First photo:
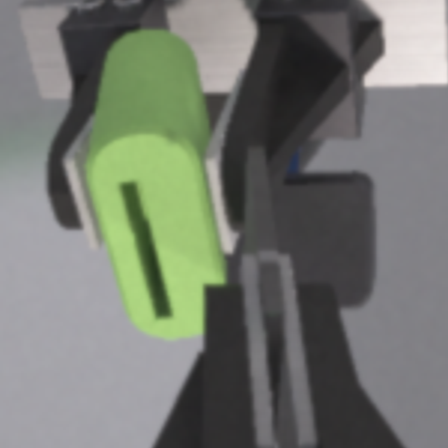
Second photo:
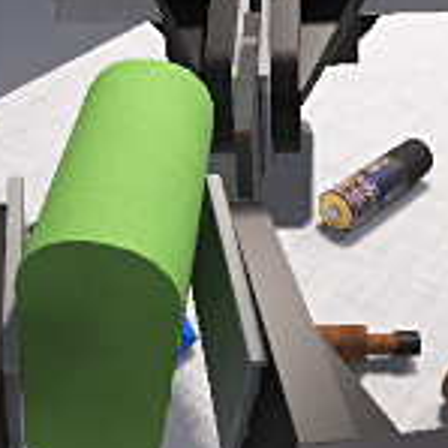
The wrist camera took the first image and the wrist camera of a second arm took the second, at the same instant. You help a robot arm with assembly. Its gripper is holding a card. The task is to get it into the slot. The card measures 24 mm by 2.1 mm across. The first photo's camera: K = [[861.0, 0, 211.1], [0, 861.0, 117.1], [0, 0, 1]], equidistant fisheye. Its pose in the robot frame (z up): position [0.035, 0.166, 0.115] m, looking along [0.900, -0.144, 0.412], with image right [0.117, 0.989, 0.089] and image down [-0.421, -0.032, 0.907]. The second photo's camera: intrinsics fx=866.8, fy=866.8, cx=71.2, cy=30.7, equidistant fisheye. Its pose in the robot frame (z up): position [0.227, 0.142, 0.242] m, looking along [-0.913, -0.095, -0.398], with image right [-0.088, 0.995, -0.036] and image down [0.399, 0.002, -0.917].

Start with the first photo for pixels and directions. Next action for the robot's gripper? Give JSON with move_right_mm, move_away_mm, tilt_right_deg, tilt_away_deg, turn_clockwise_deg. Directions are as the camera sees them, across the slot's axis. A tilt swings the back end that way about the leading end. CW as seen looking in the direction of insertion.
{"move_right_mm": -14.7, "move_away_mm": 5.6, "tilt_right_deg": 0, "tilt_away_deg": 0, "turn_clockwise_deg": -10}
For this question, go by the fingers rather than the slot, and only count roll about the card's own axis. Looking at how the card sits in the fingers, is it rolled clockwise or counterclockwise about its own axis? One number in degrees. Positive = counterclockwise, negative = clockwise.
0
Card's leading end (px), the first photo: (252, 221)
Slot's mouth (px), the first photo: (147, 254)
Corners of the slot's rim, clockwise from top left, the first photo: (119, 184), (138, 181), (172, 316), (155, 319)
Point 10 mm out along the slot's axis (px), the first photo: (144, 300)
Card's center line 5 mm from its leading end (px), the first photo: (254, 243)
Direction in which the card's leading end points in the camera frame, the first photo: [-0.02, -0.49, 0.87]
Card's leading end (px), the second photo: (245, 208)
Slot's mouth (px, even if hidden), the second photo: (128, 173)
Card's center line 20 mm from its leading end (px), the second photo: (252, 121)
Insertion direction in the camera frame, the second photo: [-0.22, 0.47, -0.86]
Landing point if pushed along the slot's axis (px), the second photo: (245, 210)
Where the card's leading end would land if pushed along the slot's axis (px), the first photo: (252, 219)
